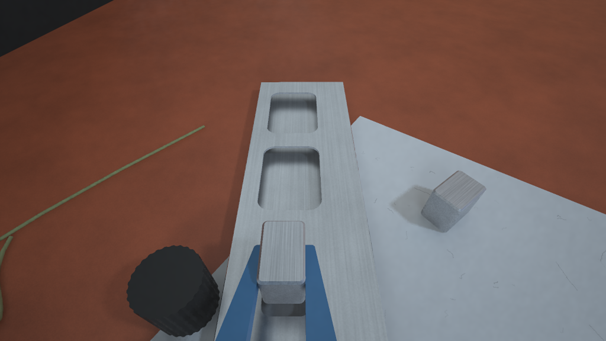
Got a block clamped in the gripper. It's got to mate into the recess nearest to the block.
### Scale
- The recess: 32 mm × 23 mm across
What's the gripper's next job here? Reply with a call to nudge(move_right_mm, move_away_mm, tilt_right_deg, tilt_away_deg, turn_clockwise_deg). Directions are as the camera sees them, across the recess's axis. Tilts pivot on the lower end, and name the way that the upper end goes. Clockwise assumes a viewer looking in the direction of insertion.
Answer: nudge(0.1, -0.1, 0, 0, 0)
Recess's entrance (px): [286, 280]
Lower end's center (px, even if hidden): [285, 272]
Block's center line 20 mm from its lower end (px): [282, 253]
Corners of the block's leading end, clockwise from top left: [269, 247], [302, 247], [302, 301], [264, 301]
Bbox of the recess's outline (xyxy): [259, 250, 310, 316]
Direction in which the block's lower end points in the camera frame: [0.00, 0.66, 0.75]
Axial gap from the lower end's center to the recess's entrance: 9.7 mm
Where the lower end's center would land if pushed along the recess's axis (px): [286, 280]
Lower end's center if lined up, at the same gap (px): [285, 273]
